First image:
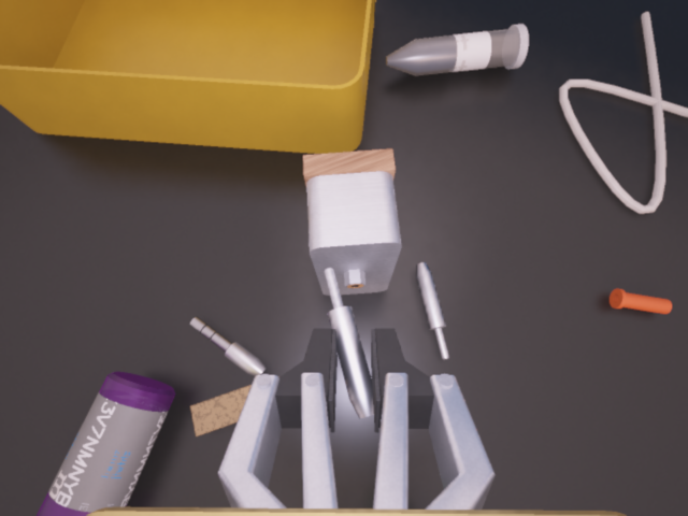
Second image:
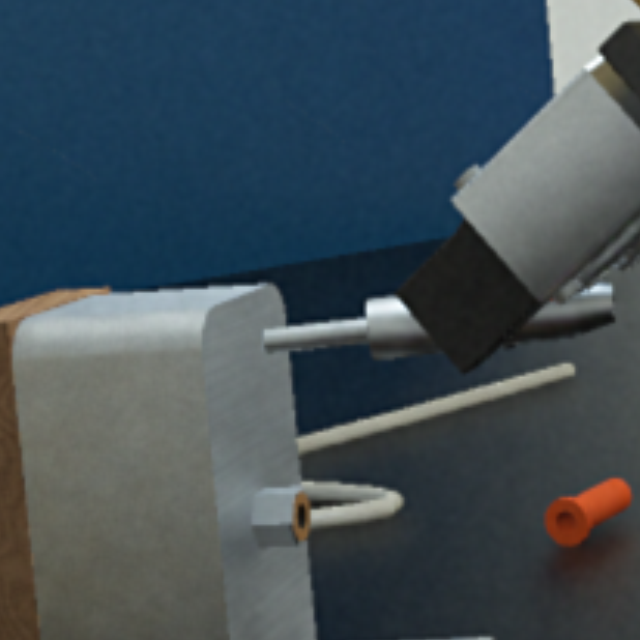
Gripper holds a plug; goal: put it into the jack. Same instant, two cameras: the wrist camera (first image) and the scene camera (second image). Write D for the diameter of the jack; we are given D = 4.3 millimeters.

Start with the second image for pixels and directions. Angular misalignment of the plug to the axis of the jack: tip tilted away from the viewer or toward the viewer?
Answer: Toward

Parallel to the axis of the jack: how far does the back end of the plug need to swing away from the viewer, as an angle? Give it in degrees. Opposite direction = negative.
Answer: -11

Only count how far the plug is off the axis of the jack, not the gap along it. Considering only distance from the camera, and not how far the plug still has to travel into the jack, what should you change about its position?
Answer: Move it farther from the camera

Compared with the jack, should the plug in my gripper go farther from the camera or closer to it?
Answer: It should go farther from the camera.

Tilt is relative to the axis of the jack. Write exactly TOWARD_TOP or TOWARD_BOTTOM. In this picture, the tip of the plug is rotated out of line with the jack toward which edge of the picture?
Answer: TOWARD_BOTTOM

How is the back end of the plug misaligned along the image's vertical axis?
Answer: Tilted up
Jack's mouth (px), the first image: (355, 286)
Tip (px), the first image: (328, 269)
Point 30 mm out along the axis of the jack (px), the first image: (360, 347)
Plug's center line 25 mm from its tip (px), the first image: (344, 327)
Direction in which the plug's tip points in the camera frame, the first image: [-0.26, -0.90, 0.35]
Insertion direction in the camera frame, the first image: [-0.07, -0.94, 0.33]
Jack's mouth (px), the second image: (301, 516)
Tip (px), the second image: (262, 342)
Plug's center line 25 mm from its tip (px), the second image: (414, 325)
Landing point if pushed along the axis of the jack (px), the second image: (260, 342)
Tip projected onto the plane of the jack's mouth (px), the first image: (328, 268)

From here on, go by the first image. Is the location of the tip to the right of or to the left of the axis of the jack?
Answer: Left
